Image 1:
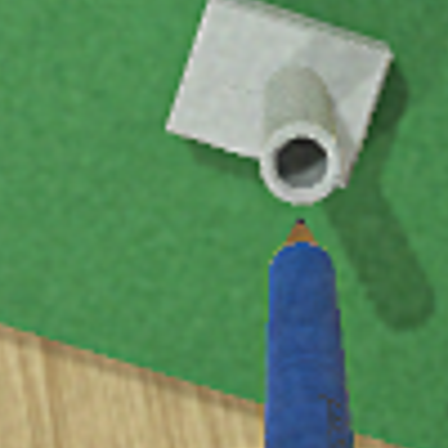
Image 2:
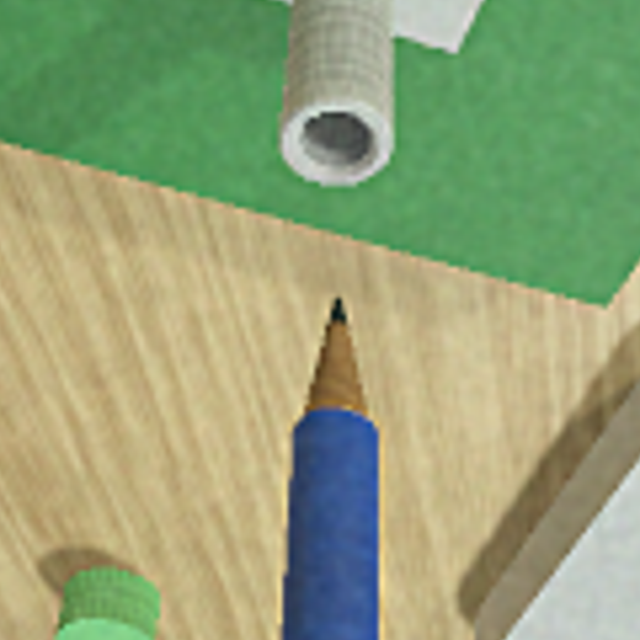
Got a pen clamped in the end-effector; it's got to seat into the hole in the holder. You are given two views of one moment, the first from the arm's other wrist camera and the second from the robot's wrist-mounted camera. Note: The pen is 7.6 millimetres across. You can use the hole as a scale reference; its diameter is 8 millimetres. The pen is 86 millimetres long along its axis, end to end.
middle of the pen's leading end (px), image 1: (299, 220)
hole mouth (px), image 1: (302, 164)
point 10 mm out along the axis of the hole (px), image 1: (304, 185)
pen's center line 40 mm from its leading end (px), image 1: (306, 376)
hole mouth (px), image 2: (335, 144)
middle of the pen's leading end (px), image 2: (338, 300)
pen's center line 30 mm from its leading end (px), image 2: (331, 565)
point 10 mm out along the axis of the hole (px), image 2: (332, 207)
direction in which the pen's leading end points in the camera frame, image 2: [0.03, -0.69, 0.73]
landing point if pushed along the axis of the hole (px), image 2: (345, 142)
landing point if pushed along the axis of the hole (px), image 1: (295, 166)
